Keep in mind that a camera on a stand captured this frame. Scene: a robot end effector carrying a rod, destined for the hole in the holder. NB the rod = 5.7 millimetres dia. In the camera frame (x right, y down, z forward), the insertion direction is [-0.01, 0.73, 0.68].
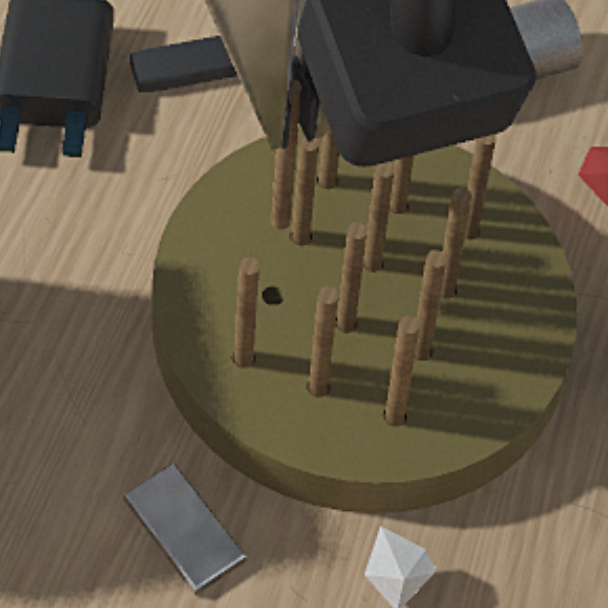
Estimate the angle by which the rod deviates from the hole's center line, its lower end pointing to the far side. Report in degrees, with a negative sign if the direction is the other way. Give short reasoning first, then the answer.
Lower end at (280, 221)
50 mm back along its center line: (289, 109)
If it were straight, that would be at (289, 113)
The difference has a component of 4.4 px to the far side
At about 2.84 px/mm, that's 4.4 / 2.84 = 1.5 mm
Its top leans asin(1.5 / 50) = 2° that way, so its lower end points to the near side
Answer: -2
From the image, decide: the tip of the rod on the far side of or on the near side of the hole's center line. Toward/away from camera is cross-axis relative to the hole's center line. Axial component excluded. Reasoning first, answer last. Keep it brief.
Lower end at (280, 221), hole at (273, 295)
Gap along the axis ≈ 33.6 mm
Pushed straight in, it lands at (275, 287)
Its miss has a component of 8.1 px to the far side
Scale that way ≈ 2.8 px/mm
Offset = 8.1 / 2.8 = 2.9 mm
Answer: Far side
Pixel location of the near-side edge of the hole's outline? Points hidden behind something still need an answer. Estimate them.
(272, 305)
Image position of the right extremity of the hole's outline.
(284, 296)
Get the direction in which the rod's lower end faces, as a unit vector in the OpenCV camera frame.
[-0.02, 0.75, 0.66]
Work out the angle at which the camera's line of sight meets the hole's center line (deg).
34 deg
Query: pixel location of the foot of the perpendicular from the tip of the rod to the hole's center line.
(278, 229)
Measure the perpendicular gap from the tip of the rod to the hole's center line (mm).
3.0 mm
